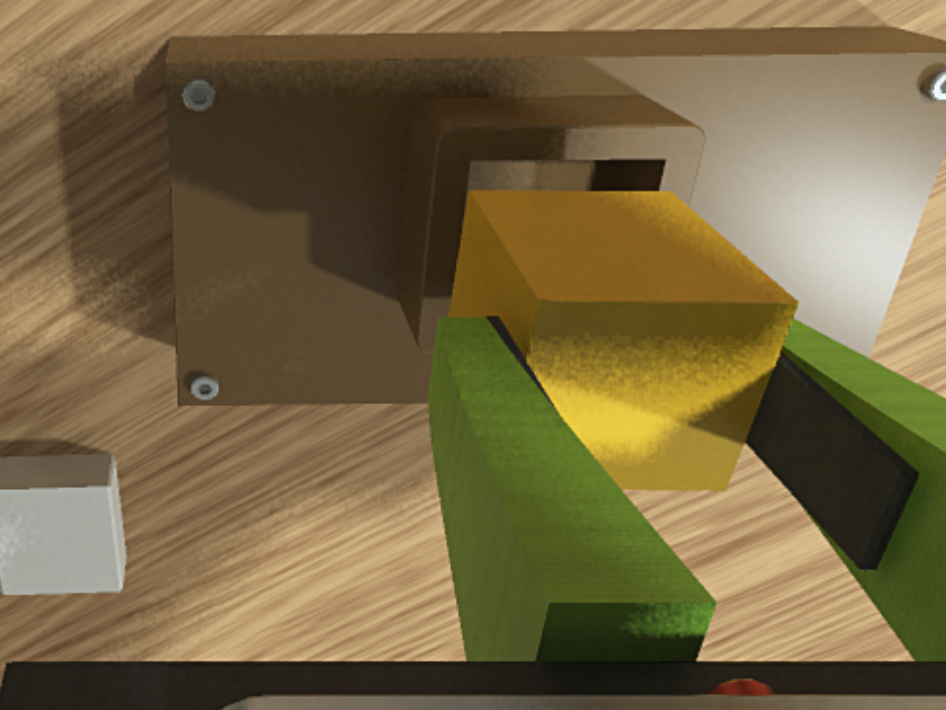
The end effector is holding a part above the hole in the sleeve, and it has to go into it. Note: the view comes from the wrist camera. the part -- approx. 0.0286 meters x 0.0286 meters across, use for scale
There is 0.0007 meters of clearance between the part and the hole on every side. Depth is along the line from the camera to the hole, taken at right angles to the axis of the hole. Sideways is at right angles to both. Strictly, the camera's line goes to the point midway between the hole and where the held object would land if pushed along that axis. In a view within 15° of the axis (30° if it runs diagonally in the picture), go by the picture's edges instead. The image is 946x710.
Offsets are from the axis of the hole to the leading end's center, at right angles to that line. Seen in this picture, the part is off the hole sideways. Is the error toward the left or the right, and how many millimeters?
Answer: Toward the left, 3.1 mm
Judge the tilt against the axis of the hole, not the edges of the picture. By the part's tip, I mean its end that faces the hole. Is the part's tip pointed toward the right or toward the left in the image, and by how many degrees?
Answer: Toward the right, 2.6°
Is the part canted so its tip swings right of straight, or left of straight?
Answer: Right
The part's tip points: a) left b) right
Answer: b
